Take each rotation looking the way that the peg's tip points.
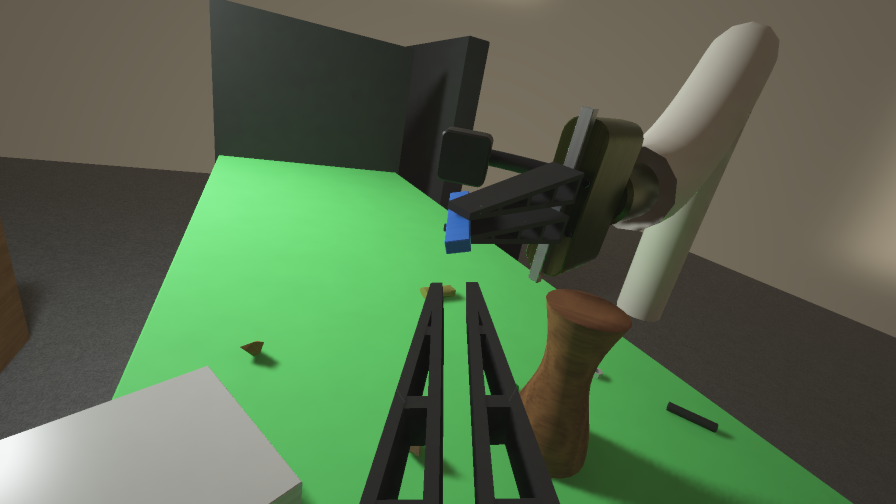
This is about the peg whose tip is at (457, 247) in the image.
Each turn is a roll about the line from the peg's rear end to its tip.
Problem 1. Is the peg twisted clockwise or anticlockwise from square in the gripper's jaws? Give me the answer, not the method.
clockwise
